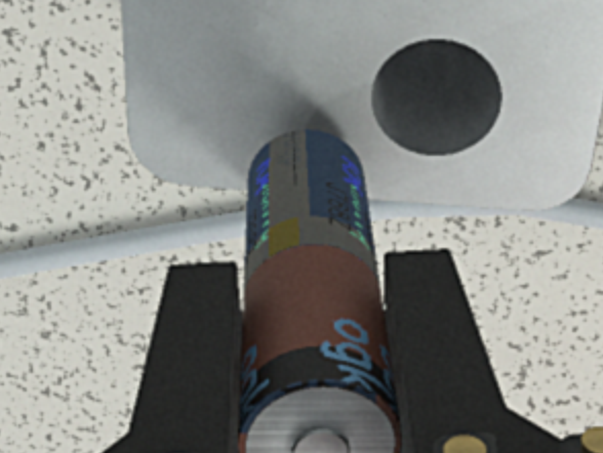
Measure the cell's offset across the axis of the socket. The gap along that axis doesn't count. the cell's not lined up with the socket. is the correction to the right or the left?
to the right
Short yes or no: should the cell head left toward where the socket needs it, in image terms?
No
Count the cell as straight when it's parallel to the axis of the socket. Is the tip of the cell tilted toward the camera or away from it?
away
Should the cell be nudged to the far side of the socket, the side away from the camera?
No
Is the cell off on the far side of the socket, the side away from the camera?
Yes
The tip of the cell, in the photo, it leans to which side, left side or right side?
left
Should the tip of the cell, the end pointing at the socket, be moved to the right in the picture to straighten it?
Yes
